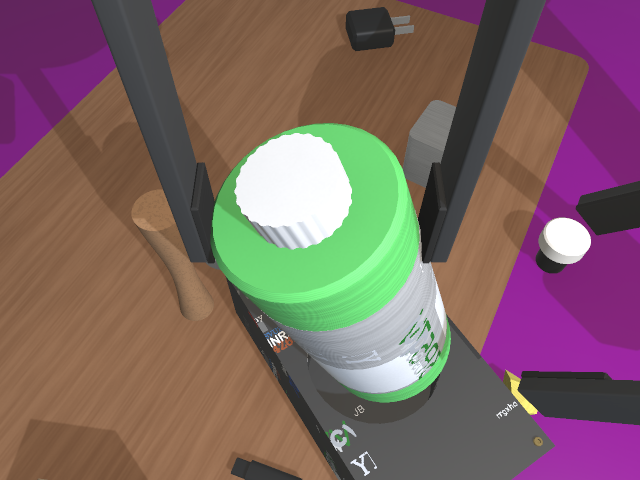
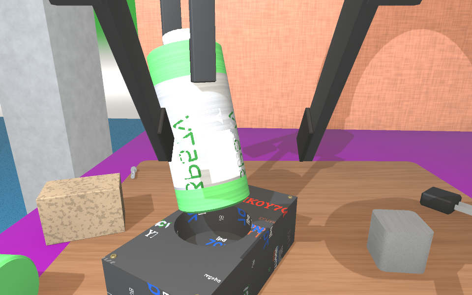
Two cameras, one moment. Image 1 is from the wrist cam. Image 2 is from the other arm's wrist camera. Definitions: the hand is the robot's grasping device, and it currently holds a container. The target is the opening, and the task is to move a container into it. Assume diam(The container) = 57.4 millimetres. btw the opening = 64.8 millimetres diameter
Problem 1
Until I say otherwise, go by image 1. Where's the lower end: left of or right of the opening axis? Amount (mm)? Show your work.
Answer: Lower end at [386, 339], opening at [373, 355]
Gap along the axis ≈ 20.8 mm
Pushed straight in, it lands at [382, 355]
Its miss has a component of 8.0 px right
Scale that way ≈ 2.09 px/mm
Offset = 8.0 / 2.09 = 3.8 mm
Answer: 3.8 mm right
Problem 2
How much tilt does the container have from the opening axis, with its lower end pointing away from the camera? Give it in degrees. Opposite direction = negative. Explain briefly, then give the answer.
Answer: Lower end at [386, 339]
50 mm back along its center line: [360, 297]
If it were straight, that would be at [399, 287]
The difference has a component of 16.9 px towards the camera
At about 2.34 px/mm, that's 16.9 / 2.34 = 7.2 mm
Its rear end leans asin(7.2 / 50) = 8° that way, so its lower end points away from the camera
Answer: 8
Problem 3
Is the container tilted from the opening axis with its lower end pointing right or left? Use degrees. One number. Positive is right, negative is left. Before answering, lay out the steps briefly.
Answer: Lower end at [386, 339]
50 mm back along its center line: [360, 297]
If it were straight, that would be at [399, 287]
The difference has a component of 35.4 px left
At about 2.67 px/mm, that's 35.4 / 2.67 = 13.3 mm
Its rear end leans asin(13.3 / 50) = 15° that way, so its lower end points right
Answer: 15
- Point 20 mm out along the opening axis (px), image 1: [377, 339]
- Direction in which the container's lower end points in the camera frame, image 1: [0.30, 0.45, 0.84]
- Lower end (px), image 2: [214, 202]
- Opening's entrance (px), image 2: [213, 222]
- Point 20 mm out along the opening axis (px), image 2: [212, 200]
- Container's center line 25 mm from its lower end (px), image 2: [208, 171]
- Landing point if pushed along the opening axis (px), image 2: [215, 224]
